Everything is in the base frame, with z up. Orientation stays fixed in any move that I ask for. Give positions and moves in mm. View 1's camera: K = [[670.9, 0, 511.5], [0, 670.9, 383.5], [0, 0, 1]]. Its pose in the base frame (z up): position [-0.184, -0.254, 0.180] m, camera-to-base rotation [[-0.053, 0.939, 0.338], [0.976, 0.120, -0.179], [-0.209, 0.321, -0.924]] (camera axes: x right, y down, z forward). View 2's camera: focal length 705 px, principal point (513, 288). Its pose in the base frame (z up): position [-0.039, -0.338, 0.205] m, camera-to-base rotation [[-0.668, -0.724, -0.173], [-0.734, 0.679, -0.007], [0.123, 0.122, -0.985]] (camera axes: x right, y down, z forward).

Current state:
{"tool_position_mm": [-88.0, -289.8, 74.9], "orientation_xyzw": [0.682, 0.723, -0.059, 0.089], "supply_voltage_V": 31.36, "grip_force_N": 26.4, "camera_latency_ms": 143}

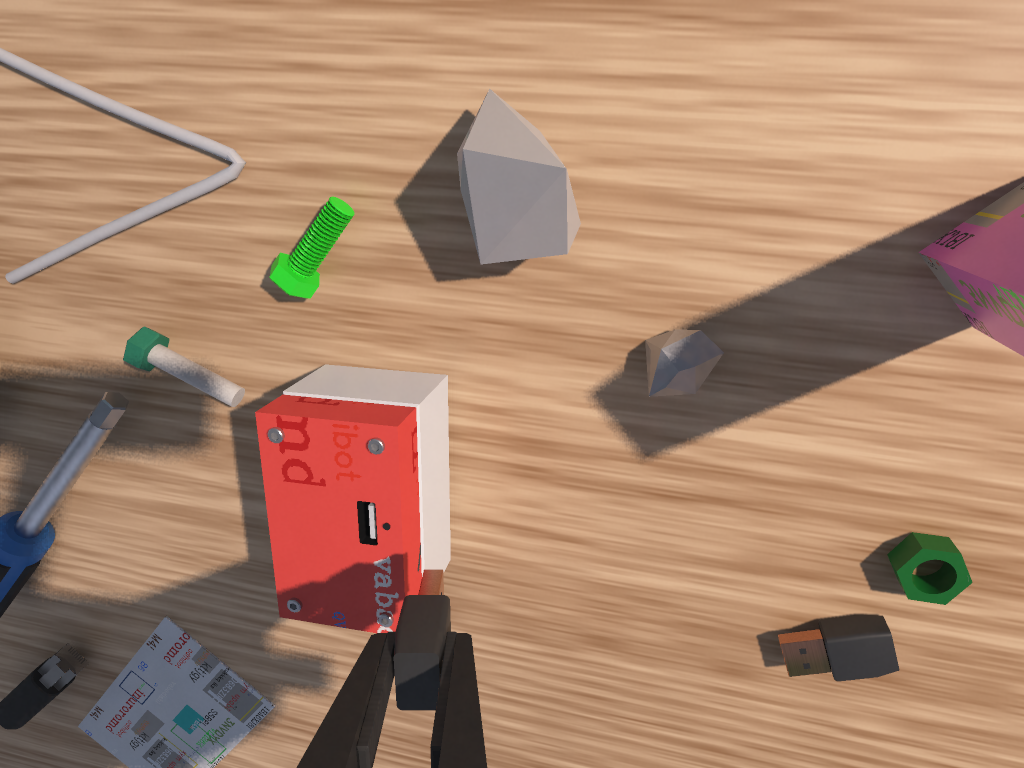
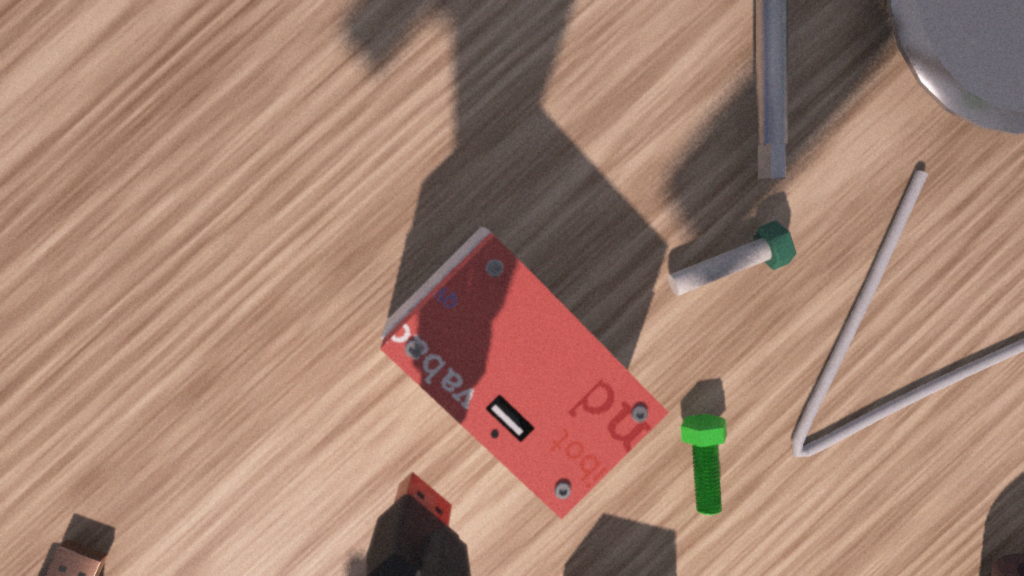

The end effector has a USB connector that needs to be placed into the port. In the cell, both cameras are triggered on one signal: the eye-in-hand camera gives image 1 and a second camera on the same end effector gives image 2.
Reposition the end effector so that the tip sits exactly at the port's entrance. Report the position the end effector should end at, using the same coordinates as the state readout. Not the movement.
[-93.2, -312.8, 59.9]
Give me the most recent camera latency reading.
143 ms
